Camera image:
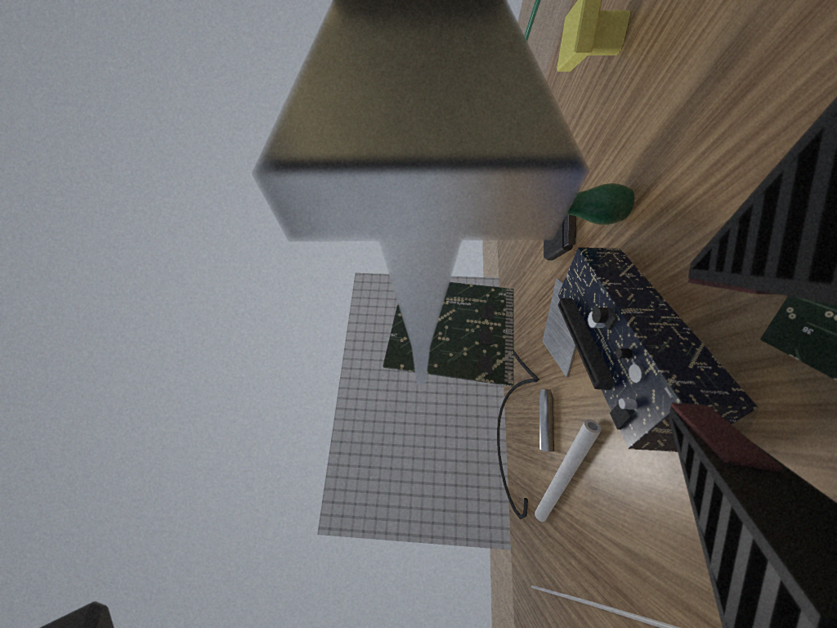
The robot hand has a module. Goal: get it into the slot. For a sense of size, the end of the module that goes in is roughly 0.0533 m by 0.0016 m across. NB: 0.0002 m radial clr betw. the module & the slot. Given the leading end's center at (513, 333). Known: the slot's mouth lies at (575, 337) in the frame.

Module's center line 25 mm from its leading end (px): (462, 327)
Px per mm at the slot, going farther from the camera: 1.0
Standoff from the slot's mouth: 33.3 mm
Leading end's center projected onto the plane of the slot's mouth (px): (582, 336)
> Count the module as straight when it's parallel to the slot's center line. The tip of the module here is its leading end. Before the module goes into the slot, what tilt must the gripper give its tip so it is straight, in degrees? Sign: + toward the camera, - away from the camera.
-4°
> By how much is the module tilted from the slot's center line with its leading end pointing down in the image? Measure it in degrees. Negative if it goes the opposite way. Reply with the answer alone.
5
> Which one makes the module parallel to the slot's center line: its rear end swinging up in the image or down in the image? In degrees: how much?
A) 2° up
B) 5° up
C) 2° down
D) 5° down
D
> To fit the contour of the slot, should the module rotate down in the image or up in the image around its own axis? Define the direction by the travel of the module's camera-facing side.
Up
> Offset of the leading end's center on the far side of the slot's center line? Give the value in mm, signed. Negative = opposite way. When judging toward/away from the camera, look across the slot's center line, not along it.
-7.4
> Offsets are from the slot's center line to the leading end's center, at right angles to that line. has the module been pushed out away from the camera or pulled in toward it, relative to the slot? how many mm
pulled in toward the camera, 7.4 mm
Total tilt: 6°
